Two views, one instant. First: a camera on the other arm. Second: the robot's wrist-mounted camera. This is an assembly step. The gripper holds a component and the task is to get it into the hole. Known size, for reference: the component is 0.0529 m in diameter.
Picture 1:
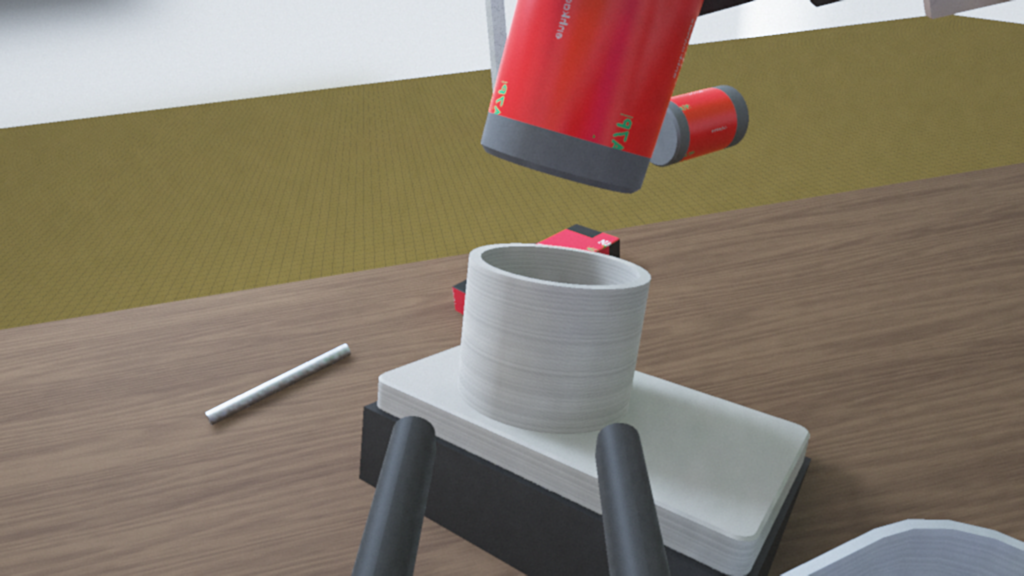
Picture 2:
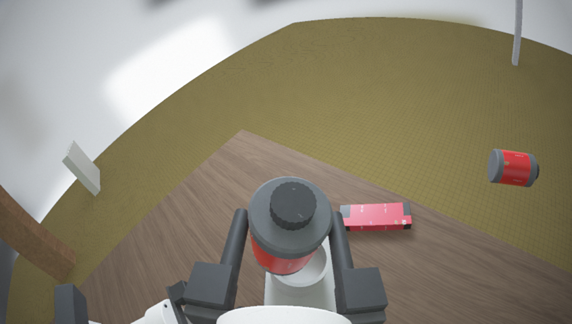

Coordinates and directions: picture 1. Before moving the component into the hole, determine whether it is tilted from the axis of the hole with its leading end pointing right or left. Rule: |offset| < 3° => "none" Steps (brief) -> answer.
Leading end at [558, 171]
30 mm back along its center line: [586, 76]
If it were straight, that would be at [571, 73]
The difference has a component of 15.7 px right
At about 3.25 px/mm, that's 15.7 / 3.25 = 4.8 mm
Its rear end leans asin(4.8 / 30) = 9° that way, so its leading end points left
=> Left
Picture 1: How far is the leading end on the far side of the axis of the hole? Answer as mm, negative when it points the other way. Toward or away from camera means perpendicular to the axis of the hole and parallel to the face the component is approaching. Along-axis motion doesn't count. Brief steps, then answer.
Picture 1: leading end at [558, 171], hole at [559, 263]
Picture 2: leading end at [281, 248], hole at [299, 257]
Let g be the gap along the axis, d the offset away from picture 1's camera, and s the offset to the right in picture 1
s ≈ -4.3 mm
In picture 1 it looks 29.3 mm out along the axis: 0.98 g + 0.21 d = 29.3
In picture 2 it looks -16.9 mm across the axis (right is positive): 0.79 d + 0.61 s = -16.9
Solving: g = 33.8 mm, d = -18.1 mm
=> -18.1
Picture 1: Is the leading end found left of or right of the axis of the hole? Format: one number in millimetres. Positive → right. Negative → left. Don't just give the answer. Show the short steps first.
Leading end at [558, 171], hole at [559, 263]
Gap along the axis ≈ 33.9 mm
Pushed straight in, it lands at [545, 273]
Its miss has a component of 12.3 px left
Scale that way ≈ 2.87 px/mm
Offset = 12.3 / 2.87 = 4.3 mm
=> -4.3
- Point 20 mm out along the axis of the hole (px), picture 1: [566, 208]
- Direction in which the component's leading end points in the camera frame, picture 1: [-0.27, 0.93, 0.26]
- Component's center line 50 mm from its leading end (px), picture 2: [287, 228]
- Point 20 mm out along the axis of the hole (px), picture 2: [300, 249]
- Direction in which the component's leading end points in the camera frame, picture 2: [-0.09, 0.62, 0.78]
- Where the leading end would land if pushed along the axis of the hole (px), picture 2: [282, 261]
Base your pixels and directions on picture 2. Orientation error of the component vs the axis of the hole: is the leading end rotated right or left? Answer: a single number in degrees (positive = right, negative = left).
-5
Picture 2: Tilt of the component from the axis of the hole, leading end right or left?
Left
